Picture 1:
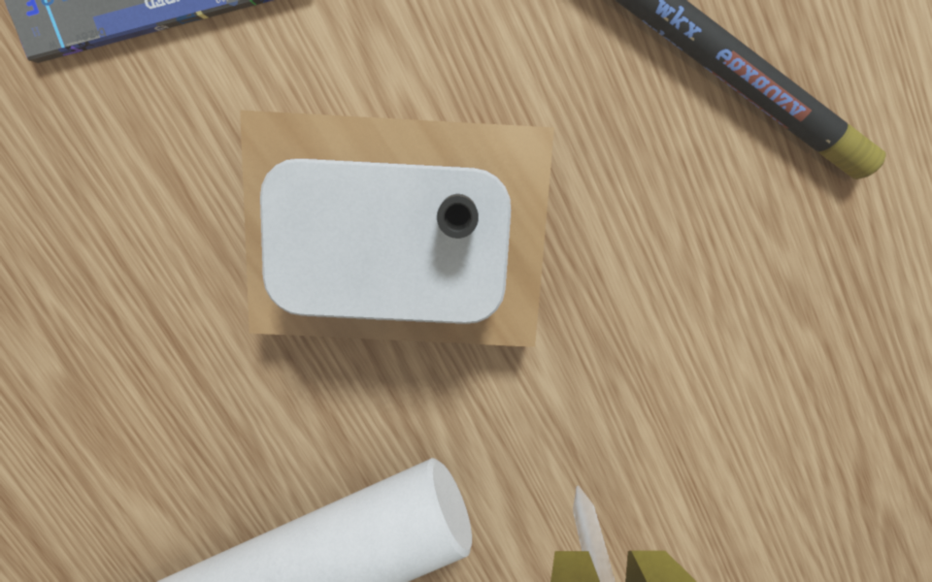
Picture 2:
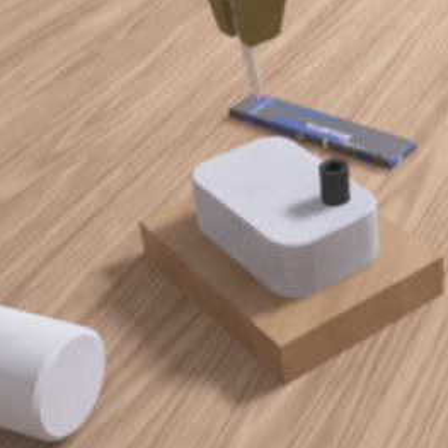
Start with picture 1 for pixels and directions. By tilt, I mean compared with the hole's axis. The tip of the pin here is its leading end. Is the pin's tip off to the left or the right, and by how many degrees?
The right, 2°
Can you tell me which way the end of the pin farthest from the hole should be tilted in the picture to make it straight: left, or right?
Right
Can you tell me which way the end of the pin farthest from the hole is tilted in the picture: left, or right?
Left
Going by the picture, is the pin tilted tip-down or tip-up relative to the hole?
tip-up
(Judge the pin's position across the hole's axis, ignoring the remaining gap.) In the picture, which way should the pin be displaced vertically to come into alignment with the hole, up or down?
Up
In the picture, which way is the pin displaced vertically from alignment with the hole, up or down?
Down
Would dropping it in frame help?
No
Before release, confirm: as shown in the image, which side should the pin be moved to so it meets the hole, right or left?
Left
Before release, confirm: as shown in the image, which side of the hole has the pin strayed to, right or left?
Right
